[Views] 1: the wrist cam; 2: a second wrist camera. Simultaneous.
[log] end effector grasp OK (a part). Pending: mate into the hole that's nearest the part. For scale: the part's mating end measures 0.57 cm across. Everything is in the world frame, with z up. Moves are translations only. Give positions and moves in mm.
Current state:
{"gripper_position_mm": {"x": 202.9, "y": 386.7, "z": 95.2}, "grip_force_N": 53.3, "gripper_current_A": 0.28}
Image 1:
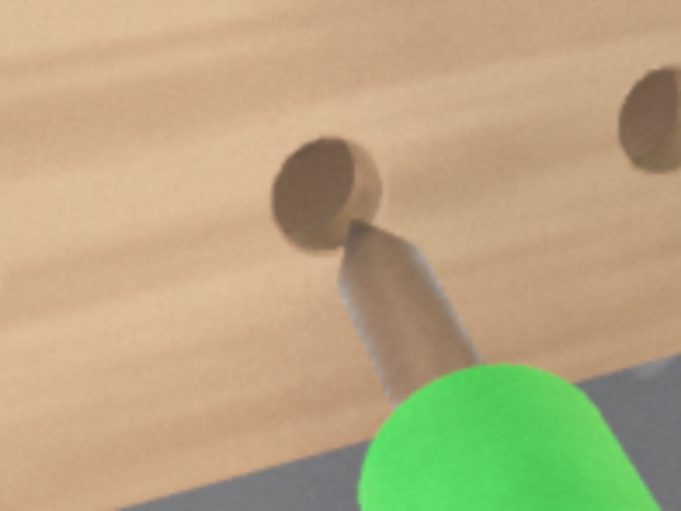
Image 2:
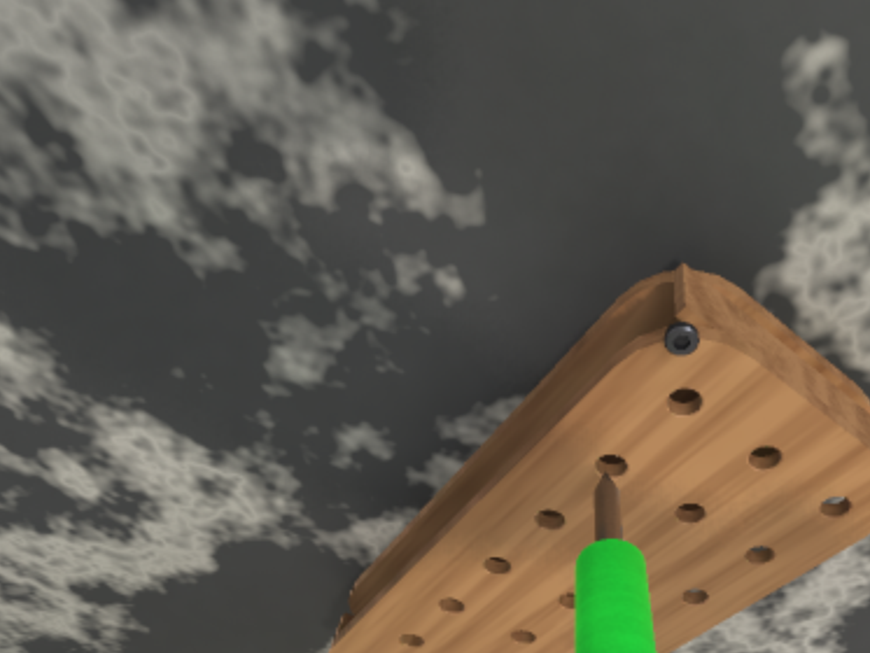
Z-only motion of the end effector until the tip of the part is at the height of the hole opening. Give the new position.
{"x": 202.9, "y": 386.7, "z": 92.5}

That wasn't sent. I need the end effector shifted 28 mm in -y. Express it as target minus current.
{"x": 0.0, "y": -28.0, "z": 0.0}
